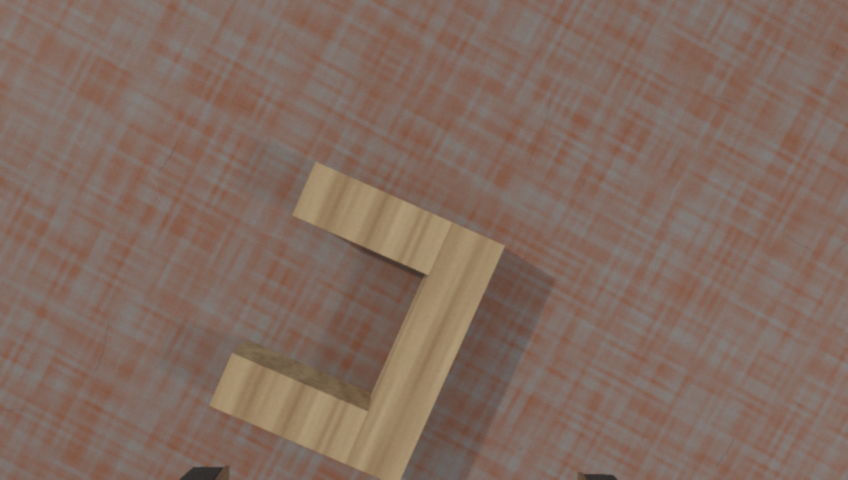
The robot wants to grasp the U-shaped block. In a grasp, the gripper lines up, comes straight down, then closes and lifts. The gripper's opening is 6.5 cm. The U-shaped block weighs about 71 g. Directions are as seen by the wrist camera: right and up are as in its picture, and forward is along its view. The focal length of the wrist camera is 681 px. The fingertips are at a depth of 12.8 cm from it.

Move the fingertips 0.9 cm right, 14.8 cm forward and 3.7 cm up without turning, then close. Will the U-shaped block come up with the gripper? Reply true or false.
true

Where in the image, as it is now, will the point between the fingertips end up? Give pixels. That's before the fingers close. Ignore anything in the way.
[438, 259]
